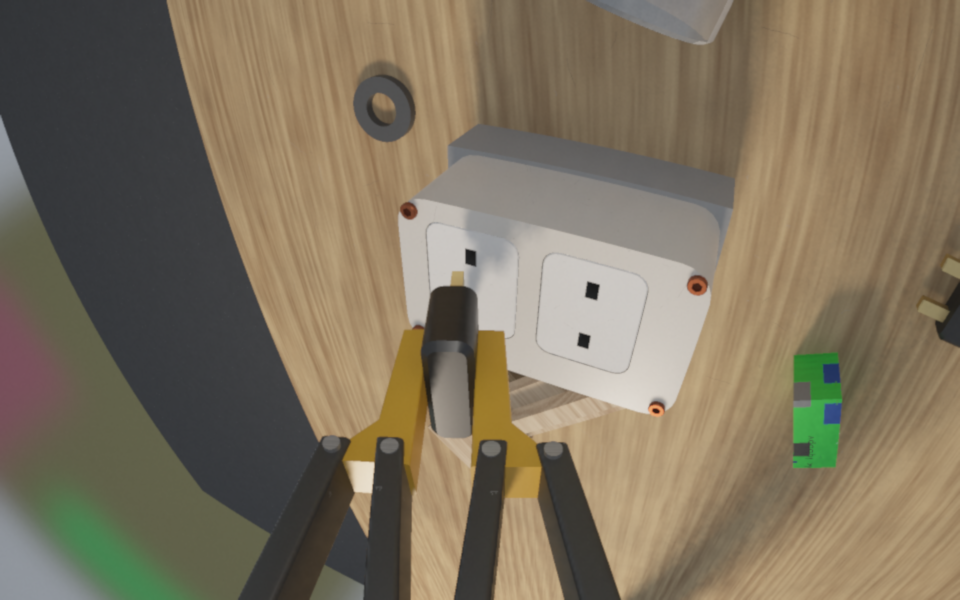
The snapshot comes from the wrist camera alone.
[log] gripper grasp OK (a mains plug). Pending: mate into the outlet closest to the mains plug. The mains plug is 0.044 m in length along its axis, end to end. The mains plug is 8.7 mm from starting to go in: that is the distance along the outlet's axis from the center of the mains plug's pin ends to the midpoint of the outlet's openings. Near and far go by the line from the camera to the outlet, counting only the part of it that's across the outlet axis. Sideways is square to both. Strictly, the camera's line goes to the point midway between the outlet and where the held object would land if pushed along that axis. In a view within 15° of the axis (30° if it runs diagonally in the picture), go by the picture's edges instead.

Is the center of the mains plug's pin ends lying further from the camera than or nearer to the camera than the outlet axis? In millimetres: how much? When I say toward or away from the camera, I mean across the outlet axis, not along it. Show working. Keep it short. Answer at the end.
Tip at (459, 303), outlet at (471, 283)
Gap along the axis ≈ 8.7 mm
Pushed straight in, it lands at (470, 289)
Its miss has a component of 5.0 px further from the camera
Scale that way ≈ 1.98 px/mm
Offset = 5.0 / 1.98 = 2.5 mm
Answer: 2.5 mm further
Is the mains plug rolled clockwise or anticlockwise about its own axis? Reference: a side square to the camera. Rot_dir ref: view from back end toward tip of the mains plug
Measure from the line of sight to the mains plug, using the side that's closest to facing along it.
anticlockwise
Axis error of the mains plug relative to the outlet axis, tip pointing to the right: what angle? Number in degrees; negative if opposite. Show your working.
Tip at (459, 303)
30 mm back along its center line: (453, 364)
If it were straight, that would be at (416, 357)
The difference has a component of 33.5 px to the right
At about 3.22 px/mm, that's 33.5 / 3.22 = 10.4 mm
Its back end leans asin(10.4 / 30) = 20° that way, so its tip points to the left
Answer: -20
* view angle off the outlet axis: 44°
